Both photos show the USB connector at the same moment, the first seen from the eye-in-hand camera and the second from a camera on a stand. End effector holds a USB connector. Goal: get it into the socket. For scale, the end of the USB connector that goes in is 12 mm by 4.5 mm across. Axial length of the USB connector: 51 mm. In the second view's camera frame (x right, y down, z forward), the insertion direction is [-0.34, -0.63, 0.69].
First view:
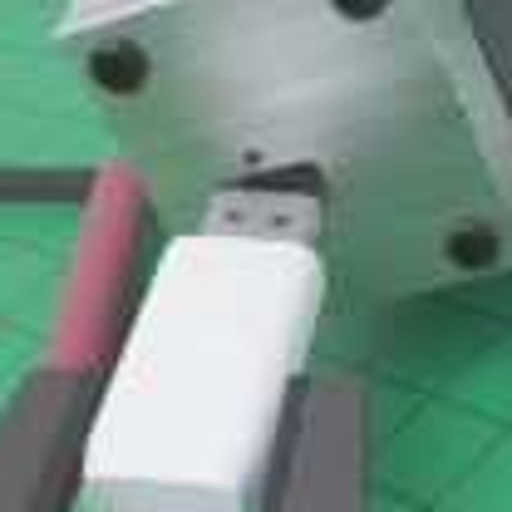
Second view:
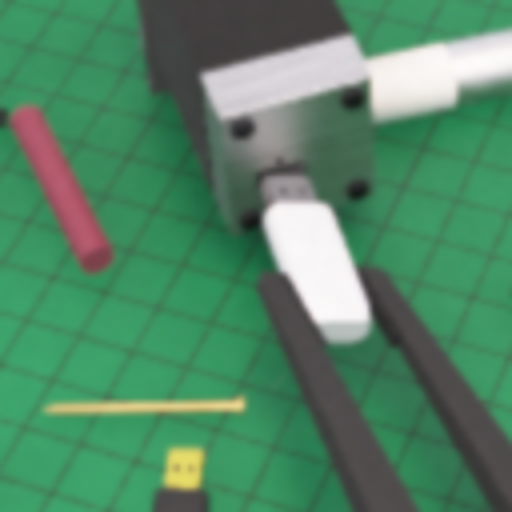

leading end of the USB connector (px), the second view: (284, 182)
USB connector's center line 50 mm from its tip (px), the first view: (164, 502)
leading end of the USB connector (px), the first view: (268, 207)
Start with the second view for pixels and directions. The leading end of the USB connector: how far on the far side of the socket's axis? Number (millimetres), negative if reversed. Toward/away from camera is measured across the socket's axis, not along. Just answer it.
+0.1
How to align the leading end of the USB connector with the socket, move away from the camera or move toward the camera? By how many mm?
toward, 0.1 mm
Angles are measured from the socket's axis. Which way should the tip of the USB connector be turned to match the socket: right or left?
Left
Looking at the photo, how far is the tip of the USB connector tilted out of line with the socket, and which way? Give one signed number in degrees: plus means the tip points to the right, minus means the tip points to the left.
2°
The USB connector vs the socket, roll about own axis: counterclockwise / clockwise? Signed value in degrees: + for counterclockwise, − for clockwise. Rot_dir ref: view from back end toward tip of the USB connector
-22
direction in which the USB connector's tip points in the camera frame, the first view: [0.10, -0.66, 0.74]
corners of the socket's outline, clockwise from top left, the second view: (257, 174), (302, 161), (303, 174), (258, 186)
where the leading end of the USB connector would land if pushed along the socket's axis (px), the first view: (272, 193)
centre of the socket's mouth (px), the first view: (272, 193)
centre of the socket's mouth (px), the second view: (280, 174)
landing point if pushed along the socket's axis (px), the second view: (280, 174)
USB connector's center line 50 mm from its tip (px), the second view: (338, 328)
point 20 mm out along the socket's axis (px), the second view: (304, 228)
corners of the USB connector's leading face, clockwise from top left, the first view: (216, 187), (318, 195), (319, 227), (219, 219)
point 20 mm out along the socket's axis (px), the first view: (241, 292)
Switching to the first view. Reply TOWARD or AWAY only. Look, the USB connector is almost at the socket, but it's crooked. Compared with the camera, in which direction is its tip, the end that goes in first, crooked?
TOWARD
